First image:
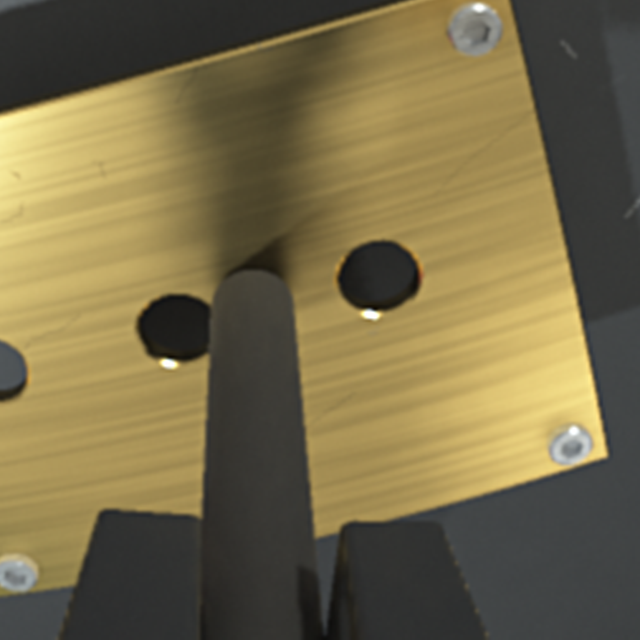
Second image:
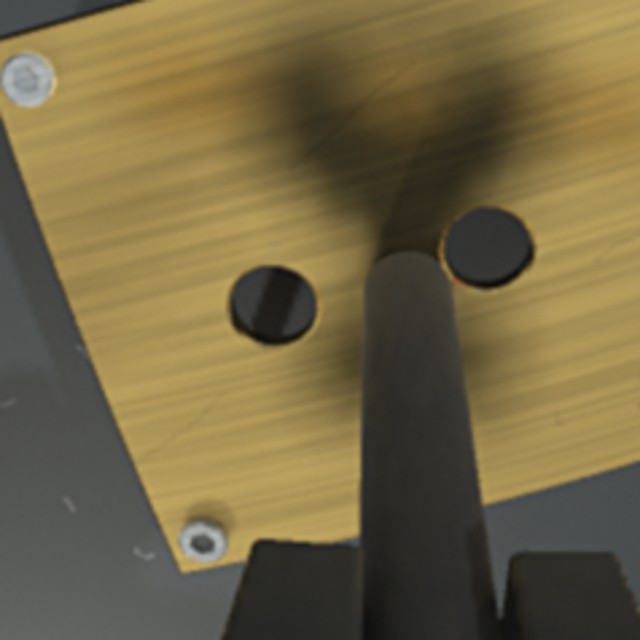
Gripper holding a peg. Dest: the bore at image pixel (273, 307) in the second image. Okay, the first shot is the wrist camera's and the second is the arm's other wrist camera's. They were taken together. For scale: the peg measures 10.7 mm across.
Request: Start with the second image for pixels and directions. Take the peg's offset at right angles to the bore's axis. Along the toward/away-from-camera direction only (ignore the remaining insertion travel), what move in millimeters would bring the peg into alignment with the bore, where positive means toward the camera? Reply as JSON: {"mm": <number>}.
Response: {"mm": -4.5}
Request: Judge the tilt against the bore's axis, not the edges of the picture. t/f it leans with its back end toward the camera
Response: false
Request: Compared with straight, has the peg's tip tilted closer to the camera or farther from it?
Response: Closer to the camera.
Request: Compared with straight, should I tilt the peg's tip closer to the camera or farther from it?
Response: Farther from the camera.
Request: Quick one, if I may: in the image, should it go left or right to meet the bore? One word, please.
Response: left
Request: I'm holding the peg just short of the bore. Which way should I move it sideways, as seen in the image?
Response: Left.
